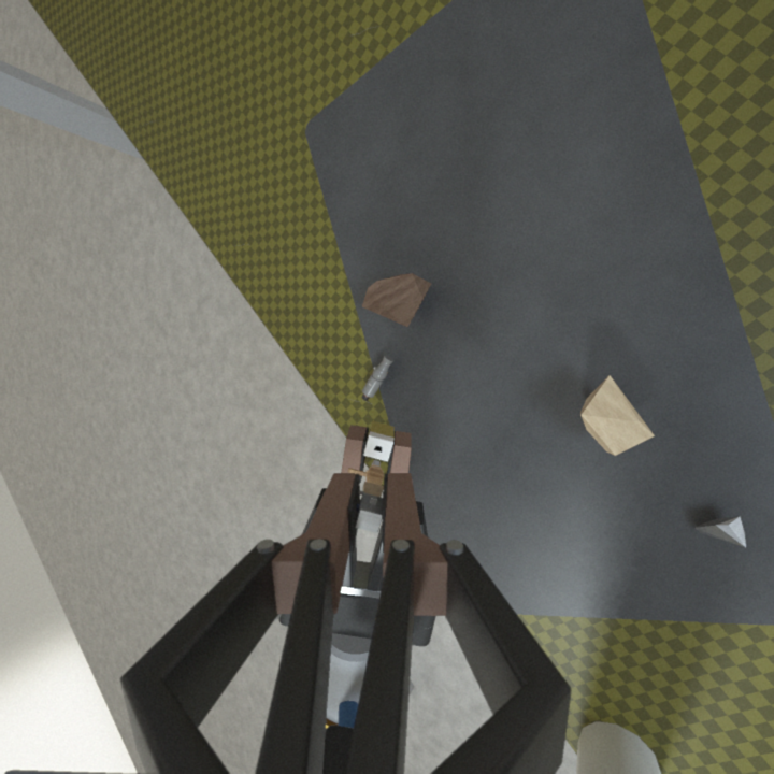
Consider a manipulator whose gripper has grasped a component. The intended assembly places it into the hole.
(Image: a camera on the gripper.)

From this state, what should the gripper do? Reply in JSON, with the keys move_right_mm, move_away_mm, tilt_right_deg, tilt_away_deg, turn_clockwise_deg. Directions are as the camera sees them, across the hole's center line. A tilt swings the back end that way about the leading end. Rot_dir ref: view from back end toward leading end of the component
{"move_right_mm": 0.0, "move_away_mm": -0.1, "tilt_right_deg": 0, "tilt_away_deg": 0, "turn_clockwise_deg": 0}
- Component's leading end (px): (376, 463)
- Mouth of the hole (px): (378, 448)
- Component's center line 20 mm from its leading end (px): (374, 482)
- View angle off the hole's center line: 24°
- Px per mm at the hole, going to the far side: 1.7
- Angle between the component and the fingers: 1°
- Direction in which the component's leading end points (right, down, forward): [0.04, -0.26, 0.96]
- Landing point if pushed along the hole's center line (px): (378, 449)
